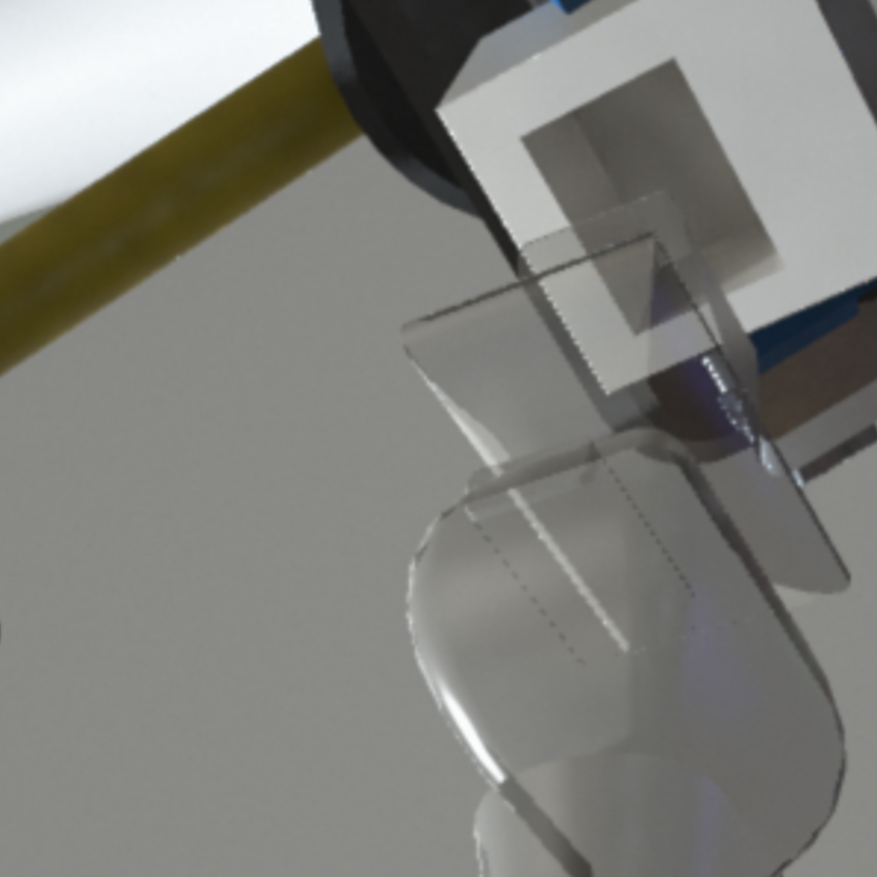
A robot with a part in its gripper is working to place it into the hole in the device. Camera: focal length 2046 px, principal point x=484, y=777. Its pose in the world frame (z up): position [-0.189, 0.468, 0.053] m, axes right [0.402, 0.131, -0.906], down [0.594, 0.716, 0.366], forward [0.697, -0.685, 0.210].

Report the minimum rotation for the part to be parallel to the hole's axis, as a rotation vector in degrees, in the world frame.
[4, -4, 17]
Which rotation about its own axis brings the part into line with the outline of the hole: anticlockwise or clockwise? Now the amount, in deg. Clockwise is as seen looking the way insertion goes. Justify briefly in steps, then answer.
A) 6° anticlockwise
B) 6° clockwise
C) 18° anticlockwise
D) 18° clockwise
Across its leading end, its midline runs from x=573, y=318 to x=709, y=268
Matched to the hole, that would run from x=577, y=323 to x=706, y=263
So it's rolled about 6° clockwise
Answer: A
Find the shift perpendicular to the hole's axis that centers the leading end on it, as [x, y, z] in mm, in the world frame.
[-1.4, -0.6, 0.8]
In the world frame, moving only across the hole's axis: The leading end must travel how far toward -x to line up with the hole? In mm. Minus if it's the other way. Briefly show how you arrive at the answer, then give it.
Move to the right ≈ -1.6 mm, along [0.60, 0.37, -0.71]
Move further from the camera ≈ -0.5 mm, along [0.76, 0.01, 0.65]
x: -1.6 × 0.6 + -0.5 × 0.76 = -1.3 mm
Answer: +1.3
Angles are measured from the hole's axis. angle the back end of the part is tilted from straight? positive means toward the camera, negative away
-11°
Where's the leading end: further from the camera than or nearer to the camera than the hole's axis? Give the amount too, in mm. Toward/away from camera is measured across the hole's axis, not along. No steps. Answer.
0.5 mm further
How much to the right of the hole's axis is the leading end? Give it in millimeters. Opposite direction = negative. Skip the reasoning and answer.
+1.6
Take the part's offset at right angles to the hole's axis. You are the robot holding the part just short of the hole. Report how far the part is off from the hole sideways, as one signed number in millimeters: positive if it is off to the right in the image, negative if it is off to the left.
+1.6 mm
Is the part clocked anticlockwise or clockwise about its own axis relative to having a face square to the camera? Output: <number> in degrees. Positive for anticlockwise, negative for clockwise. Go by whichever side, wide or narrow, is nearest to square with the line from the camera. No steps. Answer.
+25
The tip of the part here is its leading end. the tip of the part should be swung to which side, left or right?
right
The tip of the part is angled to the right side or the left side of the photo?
It is angled to the left side.
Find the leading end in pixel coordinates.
x=640, y=293
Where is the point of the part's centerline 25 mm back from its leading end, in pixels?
x=637, y=537
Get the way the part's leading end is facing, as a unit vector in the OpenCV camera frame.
[0.05, -0.81, 0.59]
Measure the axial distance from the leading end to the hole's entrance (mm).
14.2
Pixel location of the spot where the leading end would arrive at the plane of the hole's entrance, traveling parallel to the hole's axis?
x=669, y=216
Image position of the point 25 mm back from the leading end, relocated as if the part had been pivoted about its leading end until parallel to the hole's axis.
x=578, y=460
